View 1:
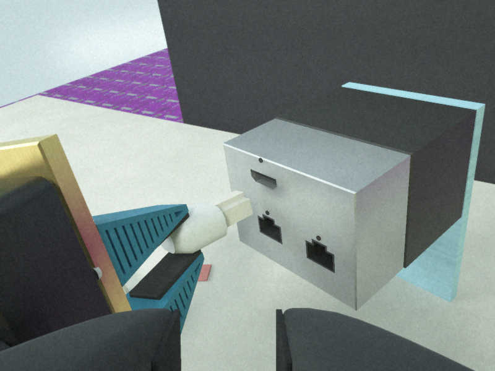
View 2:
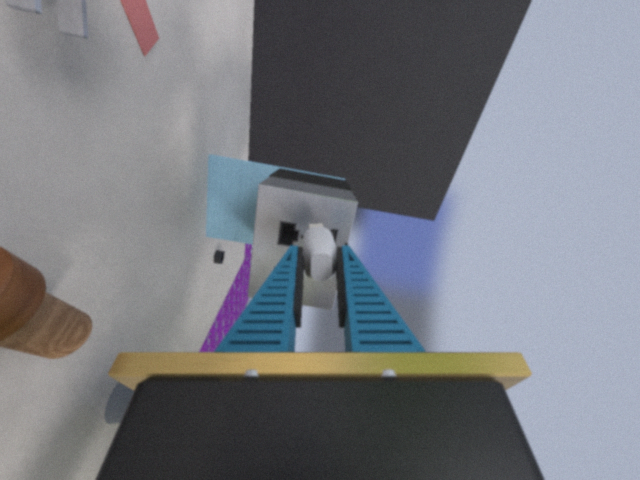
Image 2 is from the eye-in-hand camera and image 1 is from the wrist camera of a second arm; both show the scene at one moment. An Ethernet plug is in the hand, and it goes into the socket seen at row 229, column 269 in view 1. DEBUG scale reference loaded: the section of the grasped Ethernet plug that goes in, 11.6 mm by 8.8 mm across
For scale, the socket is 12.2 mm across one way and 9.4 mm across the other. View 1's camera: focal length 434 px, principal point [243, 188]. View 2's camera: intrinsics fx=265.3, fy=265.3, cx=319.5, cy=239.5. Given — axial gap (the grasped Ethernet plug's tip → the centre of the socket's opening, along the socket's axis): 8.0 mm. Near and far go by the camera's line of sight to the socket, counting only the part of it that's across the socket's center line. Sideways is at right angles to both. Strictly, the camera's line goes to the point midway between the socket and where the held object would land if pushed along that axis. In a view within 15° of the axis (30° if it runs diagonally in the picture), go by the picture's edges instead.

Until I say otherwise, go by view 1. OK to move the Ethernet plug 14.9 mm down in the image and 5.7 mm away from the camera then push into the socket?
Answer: Not yet. Swing the Ethernet plug's tail end 3° down in the image and 3° away from the camera, pivoting on its tip. Twist it 10° clockwise, as seen from its tail end. Then make that move, and push it straight in.
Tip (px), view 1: [242, 203]
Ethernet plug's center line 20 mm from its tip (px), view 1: [202, 223]
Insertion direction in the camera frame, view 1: [0.75, -0.42, 0.52]
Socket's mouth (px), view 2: [286, 234]
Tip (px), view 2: [315, 234]
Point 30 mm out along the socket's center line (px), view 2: [278, 256]
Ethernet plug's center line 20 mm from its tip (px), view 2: [318, 250]
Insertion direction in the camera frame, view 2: [0.00, -0.35, 0.94]
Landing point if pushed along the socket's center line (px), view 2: [316, 229]
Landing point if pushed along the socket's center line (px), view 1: [257, 195]
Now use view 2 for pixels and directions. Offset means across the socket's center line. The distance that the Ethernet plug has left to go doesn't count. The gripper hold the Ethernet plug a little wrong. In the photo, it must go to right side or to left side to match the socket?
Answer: Left side
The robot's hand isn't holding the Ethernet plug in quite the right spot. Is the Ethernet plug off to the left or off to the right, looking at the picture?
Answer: It's off to the right.
